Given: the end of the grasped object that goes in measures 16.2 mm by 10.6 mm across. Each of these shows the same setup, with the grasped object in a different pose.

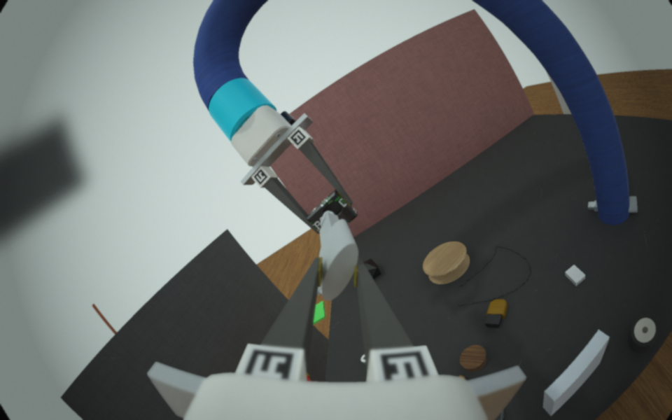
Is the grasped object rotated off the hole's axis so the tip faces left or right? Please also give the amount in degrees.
Left, 8°
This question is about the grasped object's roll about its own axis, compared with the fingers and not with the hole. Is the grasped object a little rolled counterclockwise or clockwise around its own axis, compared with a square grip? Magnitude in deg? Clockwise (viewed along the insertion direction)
Clockwise, 23°
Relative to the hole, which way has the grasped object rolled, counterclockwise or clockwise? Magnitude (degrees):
Counterclockwise, 23°
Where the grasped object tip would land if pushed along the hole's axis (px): [328, 214]

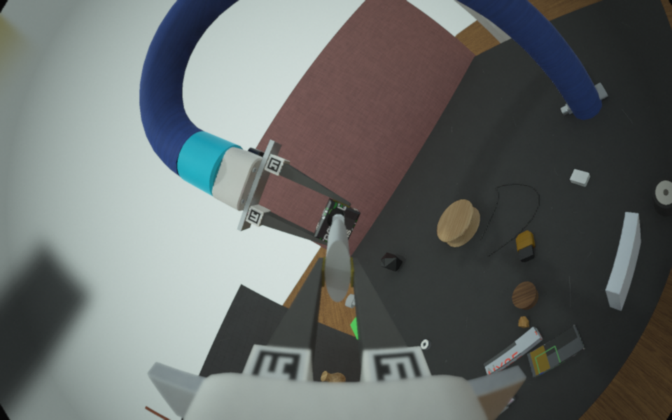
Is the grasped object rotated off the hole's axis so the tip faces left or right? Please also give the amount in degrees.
Right, 5°
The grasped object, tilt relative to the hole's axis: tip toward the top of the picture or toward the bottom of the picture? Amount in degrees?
Up, 2°
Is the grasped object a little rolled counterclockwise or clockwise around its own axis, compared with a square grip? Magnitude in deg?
0°
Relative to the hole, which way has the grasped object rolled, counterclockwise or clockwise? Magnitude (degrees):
Counterclockwise, 23°
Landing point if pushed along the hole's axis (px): [337, 220]

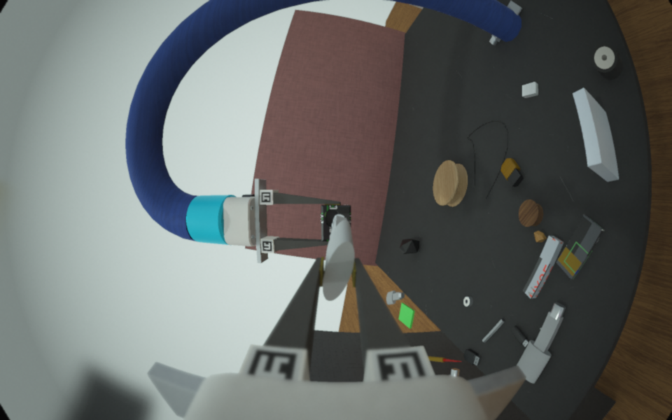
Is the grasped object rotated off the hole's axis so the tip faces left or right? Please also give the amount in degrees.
Right, 6°
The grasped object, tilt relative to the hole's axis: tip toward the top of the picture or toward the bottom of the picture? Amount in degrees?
Up, 10°
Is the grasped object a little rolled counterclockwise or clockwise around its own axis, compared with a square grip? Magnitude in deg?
Clockwise, 16°
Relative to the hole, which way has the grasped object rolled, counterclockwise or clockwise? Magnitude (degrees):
Clockwise, 16°
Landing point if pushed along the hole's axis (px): [334, 218]

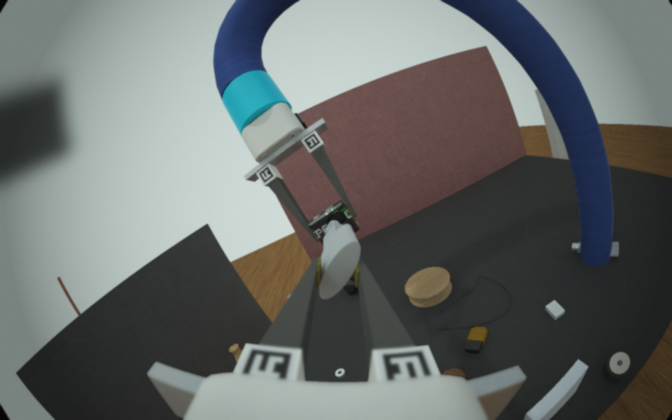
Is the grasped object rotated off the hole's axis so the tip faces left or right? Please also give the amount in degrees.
Left, 2°
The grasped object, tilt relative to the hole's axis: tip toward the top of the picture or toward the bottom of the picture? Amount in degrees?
Down, 2°
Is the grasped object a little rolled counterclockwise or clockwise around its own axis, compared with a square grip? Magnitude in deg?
Clockwise, 29°
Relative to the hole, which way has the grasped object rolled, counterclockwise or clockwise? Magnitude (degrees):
Counterclockwise, 26°
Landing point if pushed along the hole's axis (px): [332, 225]
